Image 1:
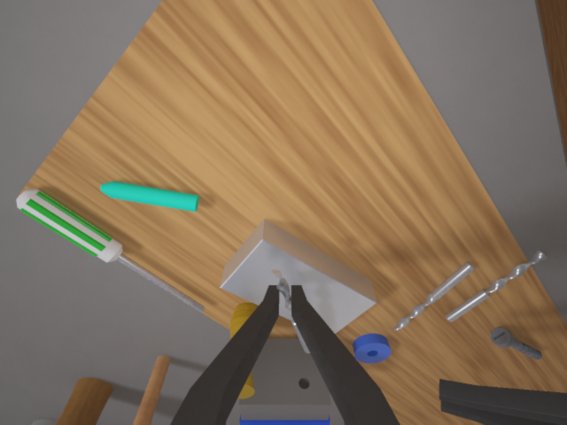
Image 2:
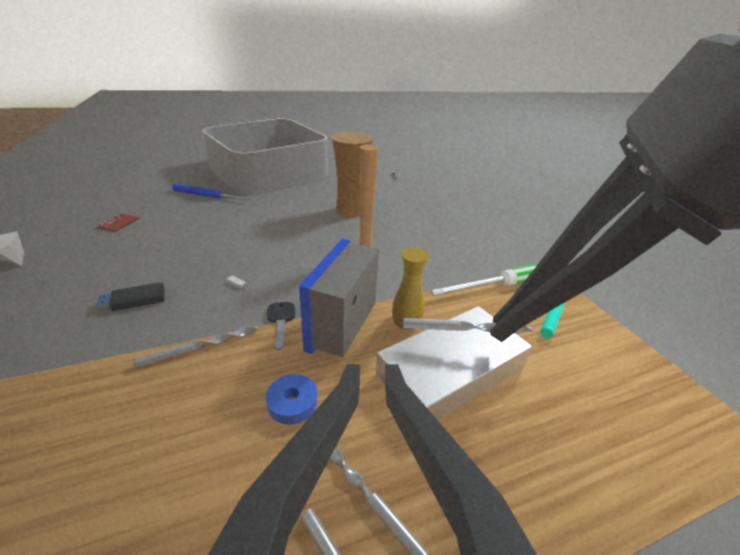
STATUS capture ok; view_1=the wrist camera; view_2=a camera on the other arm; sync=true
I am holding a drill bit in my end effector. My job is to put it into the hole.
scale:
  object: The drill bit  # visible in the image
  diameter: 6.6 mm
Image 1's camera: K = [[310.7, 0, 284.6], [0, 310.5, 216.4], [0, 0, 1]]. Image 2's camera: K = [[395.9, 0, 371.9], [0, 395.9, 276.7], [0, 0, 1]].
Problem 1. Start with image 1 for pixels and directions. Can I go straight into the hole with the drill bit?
Not yet. Swing the drill bit's back end 14.4 deg to the right and 5.6 deg away from the viewer, pivoting on its leading end. Shift the drill bit 1.4 mm to the left and 5.4 mm toward the viewer. Then slide it straight in.
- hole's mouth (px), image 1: (304, 383)
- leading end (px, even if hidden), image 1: (308, 349)
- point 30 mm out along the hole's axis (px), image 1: (305, 360)
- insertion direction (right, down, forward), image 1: [0.00, 0.82, 0.57]
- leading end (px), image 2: (402, 322)
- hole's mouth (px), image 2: (354, 300)
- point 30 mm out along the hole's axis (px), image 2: (398, 312)
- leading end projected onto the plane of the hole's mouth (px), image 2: (353, 308)
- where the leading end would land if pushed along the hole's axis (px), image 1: (306, 376)
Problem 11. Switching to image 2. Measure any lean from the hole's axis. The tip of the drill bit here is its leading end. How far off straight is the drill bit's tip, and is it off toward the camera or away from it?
9.1°, toward the camera
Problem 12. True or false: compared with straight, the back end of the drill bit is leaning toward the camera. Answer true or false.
false
